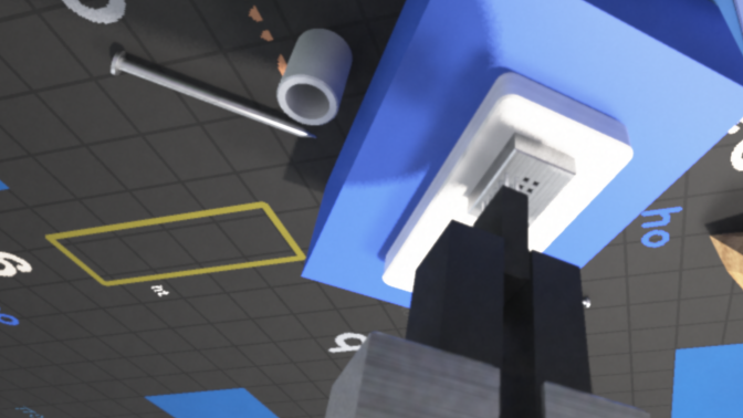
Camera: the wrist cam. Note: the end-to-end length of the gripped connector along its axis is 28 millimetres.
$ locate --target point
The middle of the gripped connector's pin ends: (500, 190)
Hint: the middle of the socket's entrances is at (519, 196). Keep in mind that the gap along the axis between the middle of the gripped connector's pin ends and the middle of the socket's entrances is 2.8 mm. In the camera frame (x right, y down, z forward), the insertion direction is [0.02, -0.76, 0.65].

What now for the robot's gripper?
Shift the gripped connector 4.4 mm right and 4.8 mm away from the camera. Then push it straight in.

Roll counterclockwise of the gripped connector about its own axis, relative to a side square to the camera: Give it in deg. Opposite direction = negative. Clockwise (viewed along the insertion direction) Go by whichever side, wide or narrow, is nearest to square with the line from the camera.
-28

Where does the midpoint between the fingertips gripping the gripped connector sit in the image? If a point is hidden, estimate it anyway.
(496, 262)

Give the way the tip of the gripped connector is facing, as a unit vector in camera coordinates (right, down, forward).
[0.05, -0.76, 0.65]

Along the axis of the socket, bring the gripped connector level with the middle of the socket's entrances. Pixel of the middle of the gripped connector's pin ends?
(500, 181)
